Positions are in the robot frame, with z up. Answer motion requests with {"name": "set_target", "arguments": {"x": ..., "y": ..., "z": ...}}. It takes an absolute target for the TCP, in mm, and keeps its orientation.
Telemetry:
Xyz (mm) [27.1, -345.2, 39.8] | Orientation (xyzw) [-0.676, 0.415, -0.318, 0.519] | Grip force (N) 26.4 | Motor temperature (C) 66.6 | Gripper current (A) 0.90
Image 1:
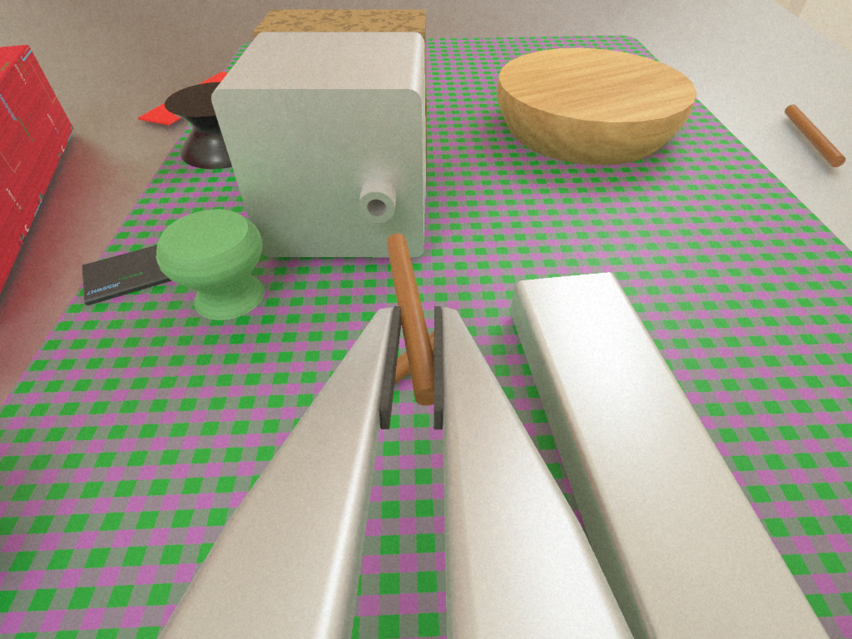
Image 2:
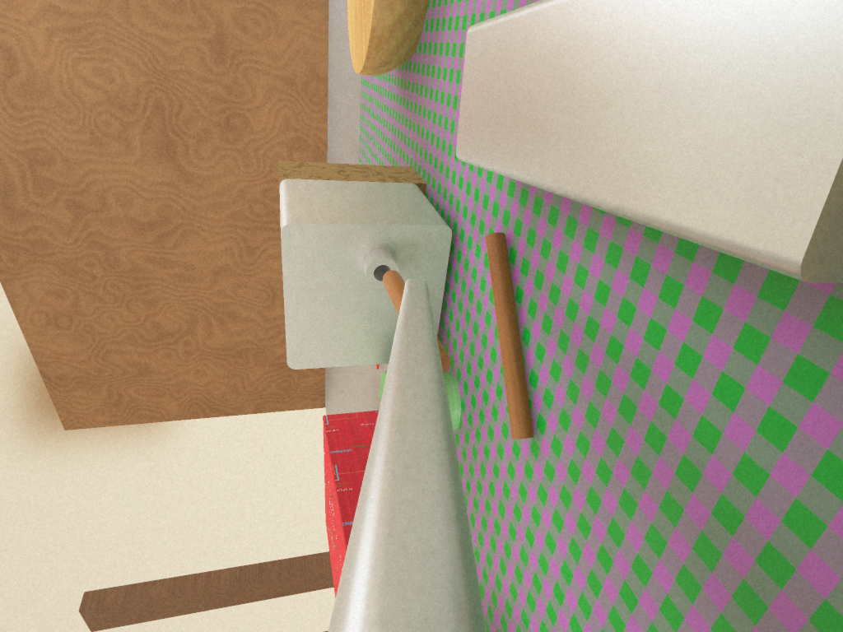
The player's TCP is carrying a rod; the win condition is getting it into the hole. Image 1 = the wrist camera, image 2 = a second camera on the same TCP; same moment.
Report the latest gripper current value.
0.90 A
